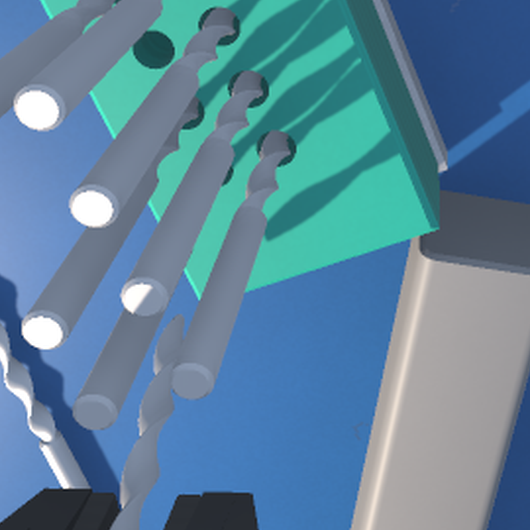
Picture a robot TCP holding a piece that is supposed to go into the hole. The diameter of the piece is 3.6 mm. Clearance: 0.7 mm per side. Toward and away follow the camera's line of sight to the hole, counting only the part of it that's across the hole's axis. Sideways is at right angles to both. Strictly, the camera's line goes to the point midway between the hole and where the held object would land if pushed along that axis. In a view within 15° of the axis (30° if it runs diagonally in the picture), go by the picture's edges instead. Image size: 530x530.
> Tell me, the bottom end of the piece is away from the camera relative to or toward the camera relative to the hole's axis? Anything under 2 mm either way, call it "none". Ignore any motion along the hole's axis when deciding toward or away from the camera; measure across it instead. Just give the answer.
Away
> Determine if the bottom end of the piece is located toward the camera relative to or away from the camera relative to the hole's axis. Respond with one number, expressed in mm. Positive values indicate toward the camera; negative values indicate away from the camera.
-27.9
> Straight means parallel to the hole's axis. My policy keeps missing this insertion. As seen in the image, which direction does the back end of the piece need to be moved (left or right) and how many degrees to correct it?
Left, 6 degrees
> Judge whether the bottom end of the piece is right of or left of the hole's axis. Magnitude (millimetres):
Right, 18.6 mm
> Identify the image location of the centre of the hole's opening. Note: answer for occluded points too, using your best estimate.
[153, 49]
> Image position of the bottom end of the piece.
[177, 325]
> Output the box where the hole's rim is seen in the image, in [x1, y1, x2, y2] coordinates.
[132, 30, 174, 69]
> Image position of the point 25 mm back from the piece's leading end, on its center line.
[136, 492]
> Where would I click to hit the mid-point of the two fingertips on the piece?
[151, 506]
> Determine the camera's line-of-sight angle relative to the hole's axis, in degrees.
26 degrees
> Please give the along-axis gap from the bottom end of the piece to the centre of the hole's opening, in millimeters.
7.5 mm
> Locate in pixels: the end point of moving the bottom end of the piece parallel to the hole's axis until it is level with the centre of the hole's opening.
[192, 289]
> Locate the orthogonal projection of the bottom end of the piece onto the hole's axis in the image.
[134, 72]
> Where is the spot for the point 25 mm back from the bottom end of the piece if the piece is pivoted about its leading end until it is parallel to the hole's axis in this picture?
[109, 486]
